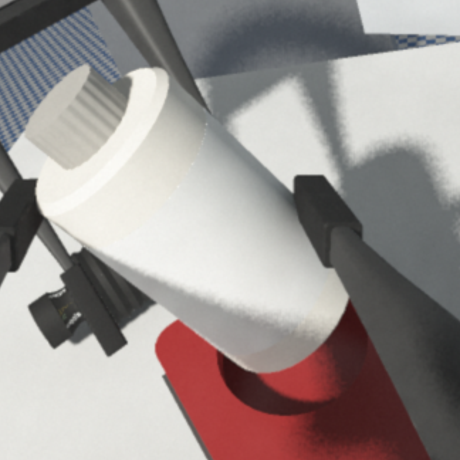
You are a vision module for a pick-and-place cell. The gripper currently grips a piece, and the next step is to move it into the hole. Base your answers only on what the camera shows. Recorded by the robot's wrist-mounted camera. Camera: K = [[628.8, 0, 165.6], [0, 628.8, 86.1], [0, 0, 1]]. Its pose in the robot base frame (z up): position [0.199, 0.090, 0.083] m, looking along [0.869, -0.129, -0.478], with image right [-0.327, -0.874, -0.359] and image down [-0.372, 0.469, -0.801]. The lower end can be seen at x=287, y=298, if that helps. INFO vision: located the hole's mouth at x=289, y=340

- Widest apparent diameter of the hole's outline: 153 px
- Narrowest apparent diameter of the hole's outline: 134 px
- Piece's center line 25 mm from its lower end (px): x=228, y=247
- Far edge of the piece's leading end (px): x=269, y=252
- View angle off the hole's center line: 37°
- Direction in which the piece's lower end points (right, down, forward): [0.68, 0.64, 0.35]
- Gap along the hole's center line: 20.8 mm
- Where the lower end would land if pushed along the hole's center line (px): x=306, y=343
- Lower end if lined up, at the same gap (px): x=269, y=295

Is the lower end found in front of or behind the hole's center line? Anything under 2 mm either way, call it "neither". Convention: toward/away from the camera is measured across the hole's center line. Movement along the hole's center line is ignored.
In front

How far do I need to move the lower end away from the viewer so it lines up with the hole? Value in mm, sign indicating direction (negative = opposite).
3.1

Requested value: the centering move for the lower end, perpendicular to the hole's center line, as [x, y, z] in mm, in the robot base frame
[3.9, 3.7, 0.0]

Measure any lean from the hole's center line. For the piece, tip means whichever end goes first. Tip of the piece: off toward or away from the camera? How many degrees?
Toward, 6°

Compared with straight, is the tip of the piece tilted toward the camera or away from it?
The tip is tilted 6° toward the camera.

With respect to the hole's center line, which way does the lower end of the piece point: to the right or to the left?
Right

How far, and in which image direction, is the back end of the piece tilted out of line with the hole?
21° to the left

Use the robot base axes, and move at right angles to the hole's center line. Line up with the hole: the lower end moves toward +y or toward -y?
+y

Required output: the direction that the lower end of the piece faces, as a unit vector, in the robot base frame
[-0.16, -0.34, -0.93]

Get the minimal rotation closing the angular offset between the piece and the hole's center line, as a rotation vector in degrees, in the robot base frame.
[20, -10, 0]
